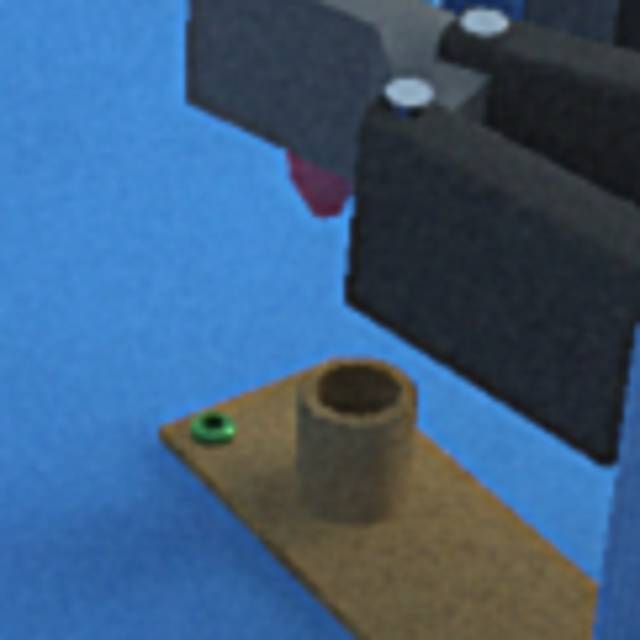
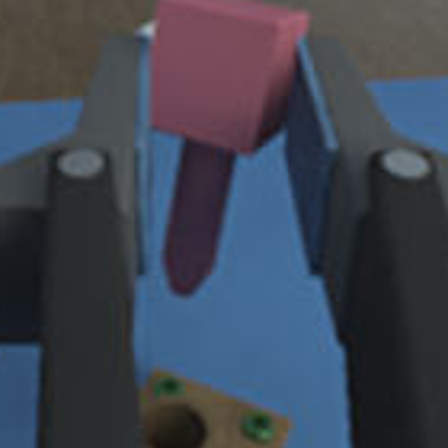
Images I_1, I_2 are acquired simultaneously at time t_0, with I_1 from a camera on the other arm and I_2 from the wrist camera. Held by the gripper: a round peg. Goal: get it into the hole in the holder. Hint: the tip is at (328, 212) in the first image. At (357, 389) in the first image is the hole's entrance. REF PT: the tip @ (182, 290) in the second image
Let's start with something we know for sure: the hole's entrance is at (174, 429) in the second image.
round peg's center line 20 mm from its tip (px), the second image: (205, 170)

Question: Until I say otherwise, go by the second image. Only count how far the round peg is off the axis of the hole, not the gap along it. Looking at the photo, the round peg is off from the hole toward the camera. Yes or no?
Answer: No

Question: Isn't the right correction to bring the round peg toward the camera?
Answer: Yes

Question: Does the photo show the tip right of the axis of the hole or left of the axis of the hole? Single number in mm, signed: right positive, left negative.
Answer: -0.4
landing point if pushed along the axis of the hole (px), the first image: (325, 378)
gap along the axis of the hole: 25.1 mm
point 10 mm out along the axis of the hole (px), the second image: (177, 385)
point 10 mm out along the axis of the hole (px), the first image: (359, 325)

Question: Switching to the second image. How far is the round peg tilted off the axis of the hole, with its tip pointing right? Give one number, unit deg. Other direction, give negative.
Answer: -6

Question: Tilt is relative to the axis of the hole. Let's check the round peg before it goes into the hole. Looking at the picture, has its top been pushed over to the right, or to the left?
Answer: Right
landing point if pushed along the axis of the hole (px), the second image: (173, 406)

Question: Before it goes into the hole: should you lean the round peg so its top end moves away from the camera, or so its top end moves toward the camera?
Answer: toward

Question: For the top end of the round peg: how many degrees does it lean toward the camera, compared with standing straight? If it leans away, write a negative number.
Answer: -13°

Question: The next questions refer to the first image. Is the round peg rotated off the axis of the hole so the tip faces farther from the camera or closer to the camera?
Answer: closer

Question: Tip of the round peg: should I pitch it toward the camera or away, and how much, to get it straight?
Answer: Away, 12°
